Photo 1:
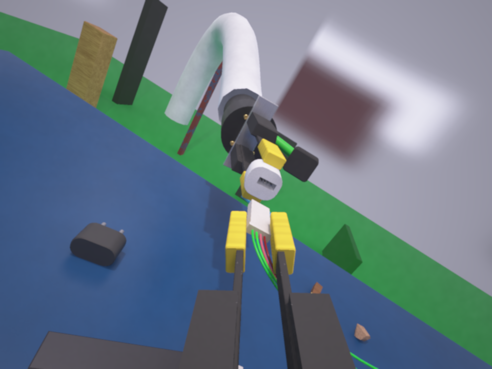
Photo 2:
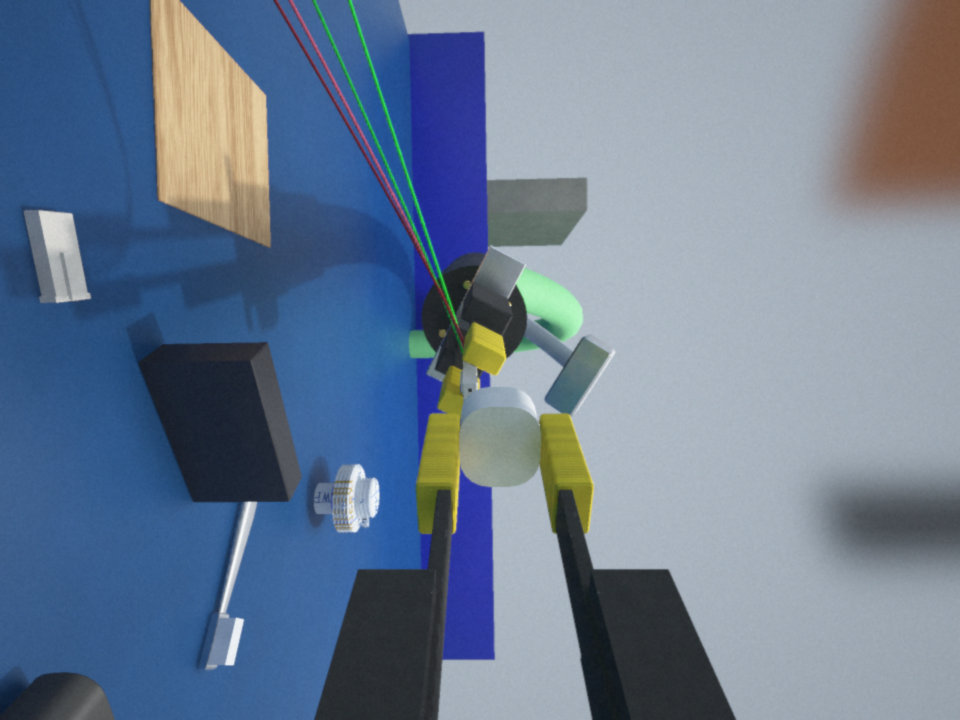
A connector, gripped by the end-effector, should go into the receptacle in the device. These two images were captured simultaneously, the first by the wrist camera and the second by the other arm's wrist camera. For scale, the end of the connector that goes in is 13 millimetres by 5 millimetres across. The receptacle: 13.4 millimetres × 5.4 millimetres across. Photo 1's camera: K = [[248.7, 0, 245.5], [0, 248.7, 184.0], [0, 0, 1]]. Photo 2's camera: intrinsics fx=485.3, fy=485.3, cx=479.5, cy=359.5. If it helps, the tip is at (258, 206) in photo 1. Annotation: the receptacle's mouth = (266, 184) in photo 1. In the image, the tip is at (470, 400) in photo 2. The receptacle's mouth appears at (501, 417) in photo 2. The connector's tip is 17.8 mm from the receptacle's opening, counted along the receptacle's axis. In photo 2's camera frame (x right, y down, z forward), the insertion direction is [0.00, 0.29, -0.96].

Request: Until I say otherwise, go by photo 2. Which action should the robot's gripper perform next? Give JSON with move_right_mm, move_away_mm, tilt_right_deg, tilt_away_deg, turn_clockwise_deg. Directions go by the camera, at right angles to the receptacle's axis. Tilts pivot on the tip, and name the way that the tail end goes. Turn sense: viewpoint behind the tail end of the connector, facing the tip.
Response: {"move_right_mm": 9.9, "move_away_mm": -1.0, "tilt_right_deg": 1, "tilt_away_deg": -1, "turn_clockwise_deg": -3}

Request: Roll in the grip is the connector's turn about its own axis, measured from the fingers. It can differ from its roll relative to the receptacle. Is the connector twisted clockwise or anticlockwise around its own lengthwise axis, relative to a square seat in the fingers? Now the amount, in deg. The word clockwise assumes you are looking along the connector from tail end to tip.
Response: Clockwise, 30°
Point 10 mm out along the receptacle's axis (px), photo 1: (267, 190)
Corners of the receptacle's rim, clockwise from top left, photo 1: (260, 176), (276, 185), (272, 191), (256, 183)
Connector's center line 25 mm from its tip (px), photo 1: (258, 228)
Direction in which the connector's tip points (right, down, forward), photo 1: [0.05, -0.40, 0.91]
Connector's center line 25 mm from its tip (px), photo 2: (470, 378)
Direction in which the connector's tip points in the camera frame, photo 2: [0.02, 0.27, -0.96]
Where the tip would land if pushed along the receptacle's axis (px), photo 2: (469, 421)
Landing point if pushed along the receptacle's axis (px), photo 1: (258, 194)
